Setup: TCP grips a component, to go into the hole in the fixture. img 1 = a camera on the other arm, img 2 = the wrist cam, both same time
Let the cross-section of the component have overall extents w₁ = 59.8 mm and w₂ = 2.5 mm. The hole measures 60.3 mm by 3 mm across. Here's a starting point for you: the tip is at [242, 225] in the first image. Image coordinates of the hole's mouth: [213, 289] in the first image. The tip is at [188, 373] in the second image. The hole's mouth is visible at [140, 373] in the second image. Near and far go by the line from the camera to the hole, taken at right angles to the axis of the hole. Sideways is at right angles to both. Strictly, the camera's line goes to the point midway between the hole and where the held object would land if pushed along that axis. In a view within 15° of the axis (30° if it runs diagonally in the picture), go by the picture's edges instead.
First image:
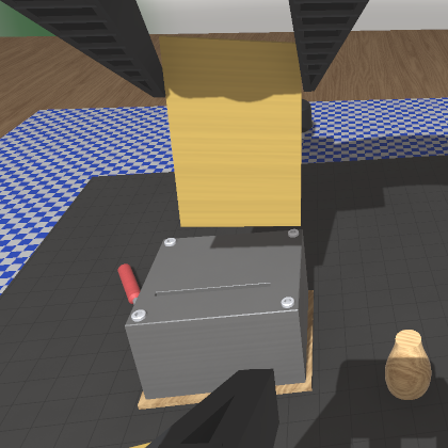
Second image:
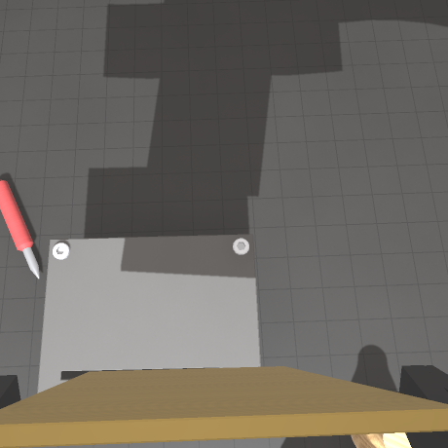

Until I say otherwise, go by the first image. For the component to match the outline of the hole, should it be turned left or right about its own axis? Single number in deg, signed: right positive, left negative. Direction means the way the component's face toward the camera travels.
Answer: 0

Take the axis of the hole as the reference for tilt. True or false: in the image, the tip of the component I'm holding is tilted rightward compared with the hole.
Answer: False

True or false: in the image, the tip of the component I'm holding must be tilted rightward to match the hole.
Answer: True

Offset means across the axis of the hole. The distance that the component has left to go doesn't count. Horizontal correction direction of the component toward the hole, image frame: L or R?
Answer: L

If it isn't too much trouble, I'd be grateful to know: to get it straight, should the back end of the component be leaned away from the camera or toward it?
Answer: Away

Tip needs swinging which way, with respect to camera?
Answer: Toward the camera.

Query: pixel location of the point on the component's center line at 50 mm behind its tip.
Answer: [237, 138]

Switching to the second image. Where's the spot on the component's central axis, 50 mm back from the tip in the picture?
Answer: [198, 388]

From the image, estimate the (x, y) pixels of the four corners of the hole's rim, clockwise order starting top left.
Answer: [61, 371], [218, 367], [219, 375], [60, 379]

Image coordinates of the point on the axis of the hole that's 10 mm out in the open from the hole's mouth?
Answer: [136, 374]

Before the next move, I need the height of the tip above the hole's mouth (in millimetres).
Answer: 38.8 mm

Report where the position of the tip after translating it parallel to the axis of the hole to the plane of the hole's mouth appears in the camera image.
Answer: [192, 369]

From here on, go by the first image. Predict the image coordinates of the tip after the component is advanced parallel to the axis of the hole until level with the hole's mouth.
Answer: [251, 284]
